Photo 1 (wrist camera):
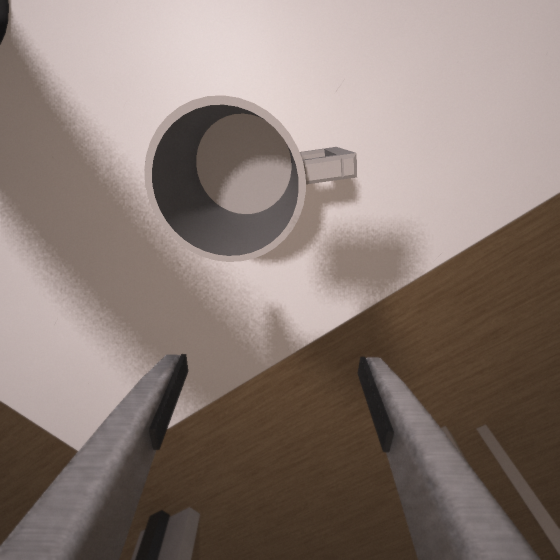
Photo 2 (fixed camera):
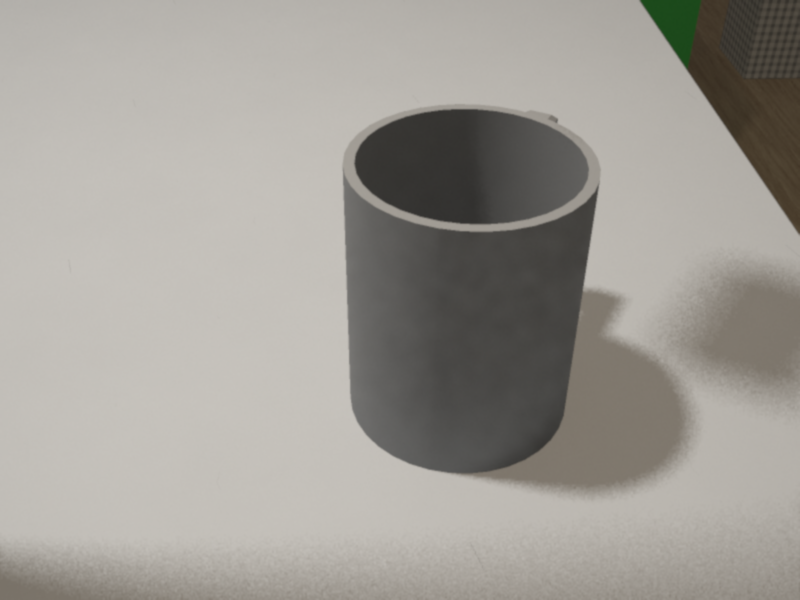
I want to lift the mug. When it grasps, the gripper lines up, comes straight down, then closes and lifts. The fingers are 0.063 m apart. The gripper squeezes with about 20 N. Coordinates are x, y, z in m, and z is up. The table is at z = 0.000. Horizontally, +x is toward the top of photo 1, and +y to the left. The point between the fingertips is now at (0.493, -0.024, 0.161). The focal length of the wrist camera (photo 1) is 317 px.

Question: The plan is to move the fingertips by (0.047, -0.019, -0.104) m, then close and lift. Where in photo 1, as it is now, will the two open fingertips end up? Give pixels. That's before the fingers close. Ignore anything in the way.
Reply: (253, 184) and (358, 187)

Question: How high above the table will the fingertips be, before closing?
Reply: 0.057 m

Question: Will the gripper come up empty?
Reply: No.
